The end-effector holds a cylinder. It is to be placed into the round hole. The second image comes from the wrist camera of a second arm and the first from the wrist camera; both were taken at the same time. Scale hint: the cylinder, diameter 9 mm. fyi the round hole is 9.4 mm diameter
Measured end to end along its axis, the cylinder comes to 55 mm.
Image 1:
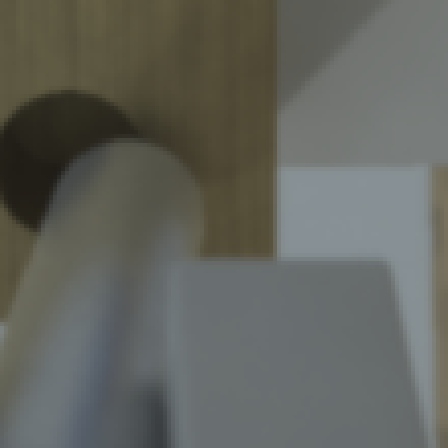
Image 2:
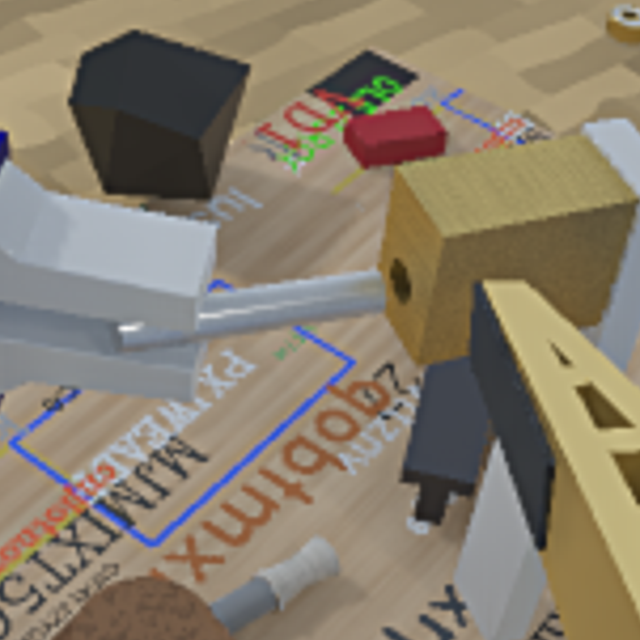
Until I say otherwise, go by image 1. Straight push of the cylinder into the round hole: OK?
Not yet. Tilt the cylinder's back end 4° right, pivoting on its tip. Shift the cylinder 3.6 mm left and 2.0 mm up in the image. Then push it straight in.
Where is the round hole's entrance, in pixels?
(68, 165)
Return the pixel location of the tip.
(128, 214)
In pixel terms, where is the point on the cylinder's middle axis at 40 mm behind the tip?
(69, 439)
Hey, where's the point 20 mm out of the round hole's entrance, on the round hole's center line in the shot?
(63, 257)
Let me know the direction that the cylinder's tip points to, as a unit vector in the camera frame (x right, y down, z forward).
[0.10, -0.25, 0.96]
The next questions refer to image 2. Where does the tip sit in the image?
(376, 291)
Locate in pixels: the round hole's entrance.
(400, 282)
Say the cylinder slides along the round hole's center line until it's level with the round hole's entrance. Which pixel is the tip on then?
(393, 288)
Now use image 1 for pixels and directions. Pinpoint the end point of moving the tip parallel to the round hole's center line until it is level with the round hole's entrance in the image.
(128, 197)
